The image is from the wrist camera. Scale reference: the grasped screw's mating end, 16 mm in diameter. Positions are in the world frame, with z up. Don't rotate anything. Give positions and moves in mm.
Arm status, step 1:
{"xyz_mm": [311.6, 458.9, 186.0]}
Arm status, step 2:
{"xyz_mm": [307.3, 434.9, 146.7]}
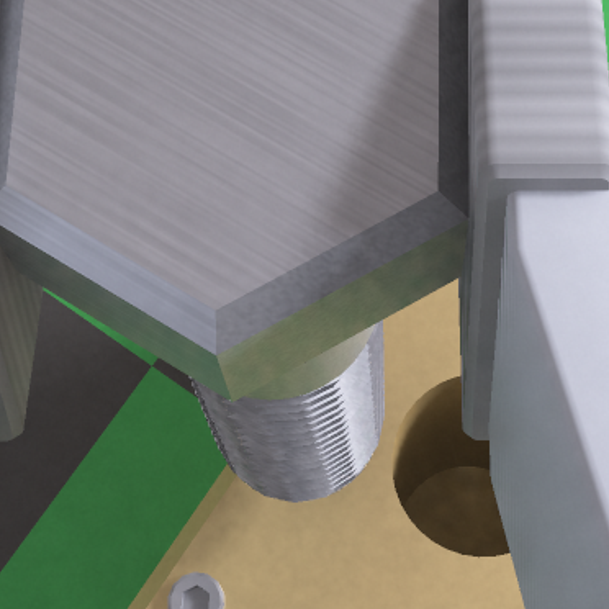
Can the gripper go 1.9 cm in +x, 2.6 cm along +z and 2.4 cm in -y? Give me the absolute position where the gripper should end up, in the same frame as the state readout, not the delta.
[326.3, 410.9, 172.7]

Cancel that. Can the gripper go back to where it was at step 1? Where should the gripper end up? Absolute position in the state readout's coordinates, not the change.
[311.6, 458.9, 186.0]
